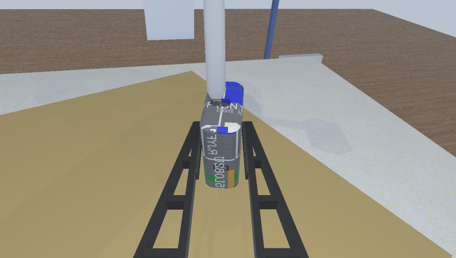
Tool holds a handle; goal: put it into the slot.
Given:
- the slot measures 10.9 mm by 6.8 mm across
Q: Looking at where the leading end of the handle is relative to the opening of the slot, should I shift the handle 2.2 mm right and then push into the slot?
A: Not yet. Tilt the handle's back end 17 deg toward the camera, pivoting on its leading end. Twist it 2 deg counterclockwise, as seen from its back end. Then make that move, and slide it straight in.

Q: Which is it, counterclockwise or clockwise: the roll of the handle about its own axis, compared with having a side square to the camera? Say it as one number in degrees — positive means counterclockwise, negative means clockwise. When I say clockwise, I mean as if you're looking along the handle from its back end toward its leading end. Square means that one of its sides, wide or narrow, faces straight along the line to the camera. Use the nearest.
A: -10
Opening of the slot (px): [220, 102]
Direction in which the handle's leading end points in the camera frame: [0.01, 0.90, 0.44]
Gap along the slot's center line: 3.2 mm
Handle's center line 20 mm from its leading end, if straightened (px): [215, 63]
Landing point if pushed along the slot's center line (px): [216, 102]
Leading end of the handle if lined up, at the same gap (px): [220, 97]
